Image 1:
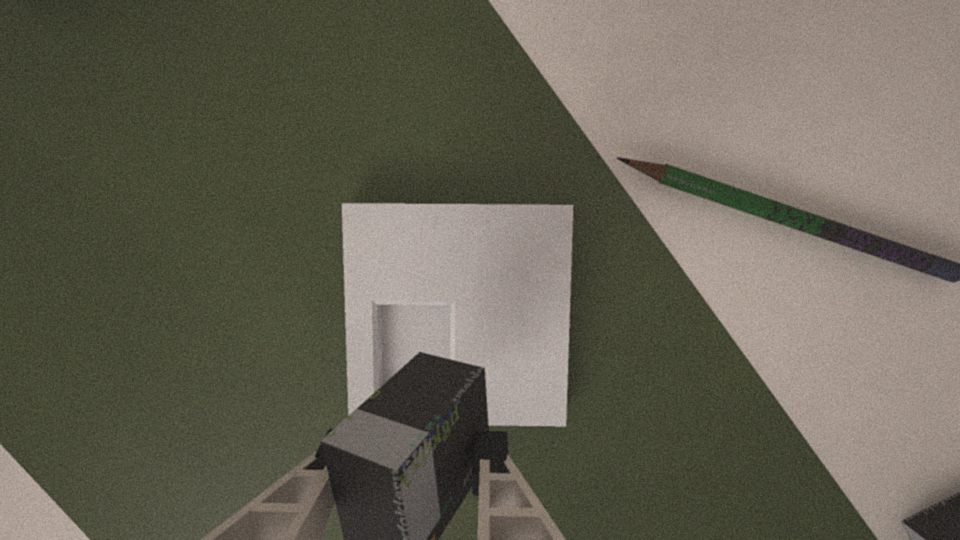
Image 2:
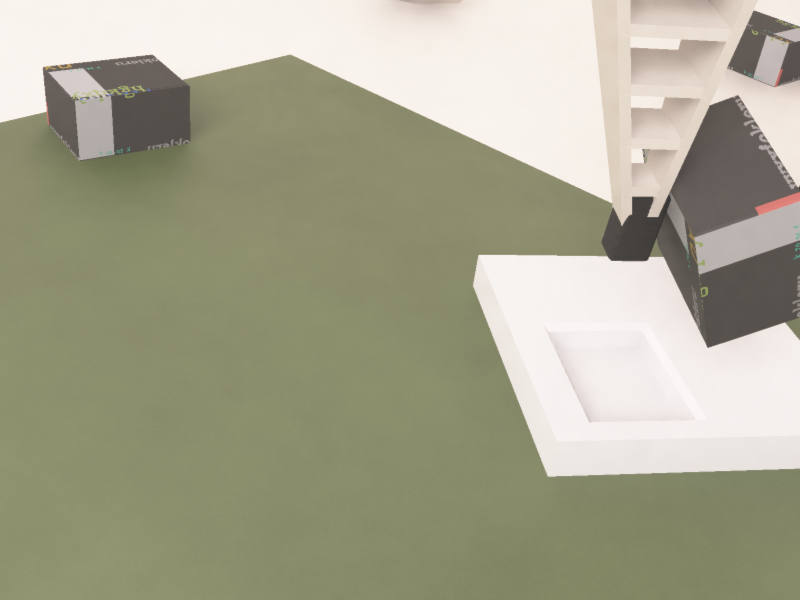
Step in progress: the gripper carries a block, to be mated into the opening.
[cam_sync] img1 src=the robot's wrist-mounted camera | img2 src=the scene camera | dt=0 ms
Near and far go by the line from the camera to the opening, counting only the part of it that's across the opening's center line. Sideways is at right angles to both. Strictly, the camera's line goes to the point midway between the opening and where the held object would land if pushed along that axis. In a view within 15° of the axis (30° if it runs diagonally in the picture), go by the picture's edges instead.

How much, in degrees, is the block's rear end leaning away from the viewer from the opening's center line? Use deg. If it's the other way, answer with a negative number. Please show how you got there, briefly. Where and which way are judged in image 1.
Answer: Leading end at [456, 404]
30 mm back along its center line: [400, 471]
If it were straight, that would be at [448, 453]
The difference has a component of 40.9 px away from the viewer
At about 3.6 px/mm, that's 40.9 / 3.6 = 11.4 mm
Its rear end leans asin(11.4 / 30) = 22° that way, so its leading end points toward the viewer
Answer: 22
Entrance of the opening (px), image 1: [413, 355]
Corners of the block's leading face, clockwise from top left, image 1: [421, 352], [484, 367], [490, 454], [432, 435]
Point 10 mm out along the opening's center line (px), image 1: [409, 364]
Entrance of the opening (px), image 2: [620, 368]
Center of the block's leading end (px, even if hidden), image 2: [727, 280]
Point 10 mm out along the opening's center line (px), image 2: [629, 338]
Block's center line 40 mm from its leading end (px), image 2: [718, 171]
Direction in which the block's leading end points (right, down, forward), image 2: [0.30, 0.57, 0.76]
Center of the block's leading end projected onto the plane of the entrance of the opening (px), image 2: [692, 380]
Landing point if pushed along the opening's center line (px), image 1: [461, 370]

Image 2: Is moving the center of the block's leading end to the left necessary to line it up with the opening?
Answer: Yes

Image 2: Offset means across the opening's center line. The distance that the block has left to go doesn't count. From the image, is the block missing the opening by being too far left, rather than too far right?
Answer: No
